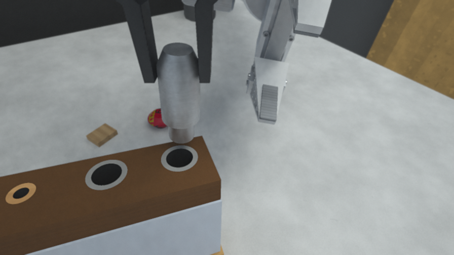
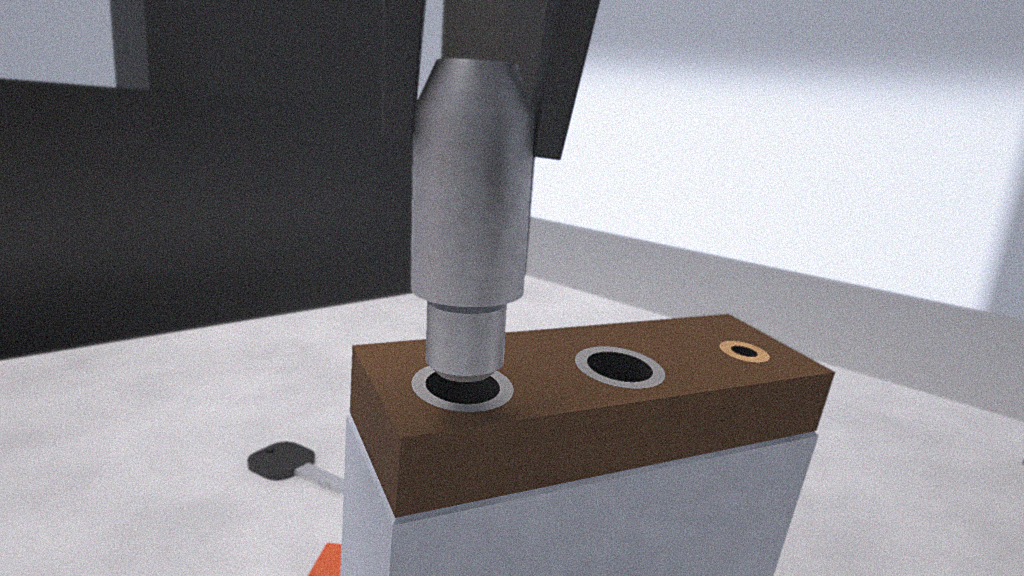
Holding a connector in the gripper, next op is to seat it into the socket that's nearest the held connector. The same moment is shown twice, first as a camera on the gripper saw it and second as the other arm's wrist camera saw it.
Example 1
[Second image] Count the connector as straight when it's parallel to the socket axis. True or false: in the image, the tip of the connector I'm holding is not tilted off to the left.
True
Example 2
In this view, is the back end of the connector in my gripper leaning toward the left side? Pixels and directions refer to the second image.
Yes
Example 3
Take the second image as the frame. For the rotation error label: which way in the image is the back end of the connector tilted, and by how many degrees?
Left, 3.4°
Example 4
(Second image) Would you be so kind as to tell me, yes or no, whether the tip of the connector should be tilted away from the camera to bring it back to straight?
Yes
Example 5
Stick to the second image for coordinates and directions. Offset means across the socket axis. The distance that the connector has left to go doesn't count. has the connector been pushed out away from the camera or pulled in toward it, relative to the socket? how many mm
pulled in toward the camera, 7.9 mm
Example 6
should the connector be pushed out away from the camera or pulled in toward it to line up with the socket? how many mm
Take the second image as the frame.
pushed out away from the camera, 7.9 mm
